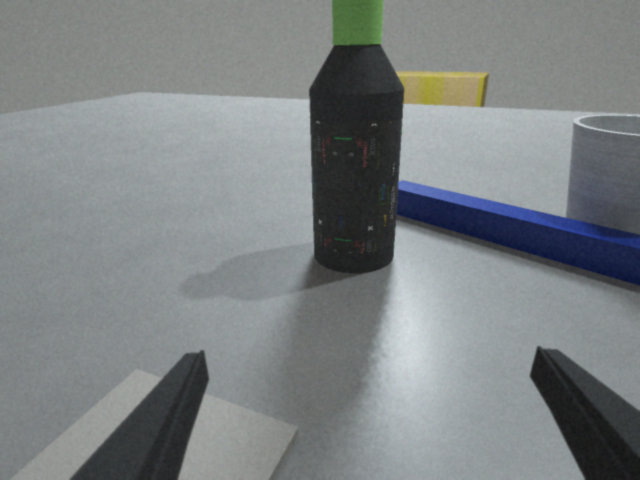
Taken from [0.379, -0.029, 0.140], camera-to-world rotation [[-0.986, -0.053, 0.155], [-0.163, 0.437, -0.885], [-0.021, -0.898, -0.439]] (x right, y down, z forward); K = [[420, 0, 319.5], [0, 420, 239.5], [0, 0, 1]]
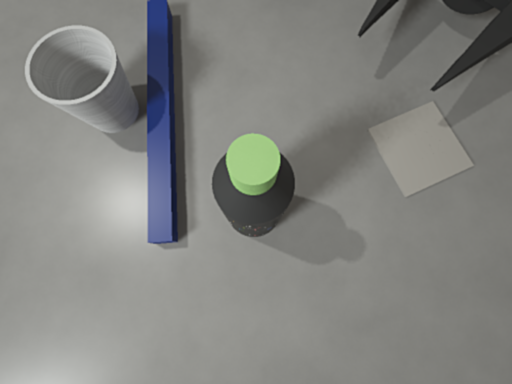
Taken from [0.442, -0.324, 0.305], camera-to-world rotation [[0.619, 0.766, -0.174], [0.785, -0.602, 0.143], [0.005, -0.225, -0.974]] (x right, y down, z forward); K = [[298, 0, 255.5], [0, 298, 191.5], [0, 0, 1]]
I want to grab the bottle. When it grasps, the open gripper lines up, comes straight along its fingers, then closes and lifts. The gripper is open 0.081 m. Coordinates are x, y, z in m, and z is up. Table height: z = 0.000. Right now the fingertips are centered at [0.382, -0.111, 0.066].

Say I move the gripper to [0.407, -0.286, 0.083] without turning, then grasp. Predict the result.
It's held firmly, and lifts cleanly.

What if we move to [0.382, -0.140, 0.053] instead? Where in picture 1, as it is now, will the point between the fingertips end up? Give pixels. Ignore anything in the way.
[373, 330]
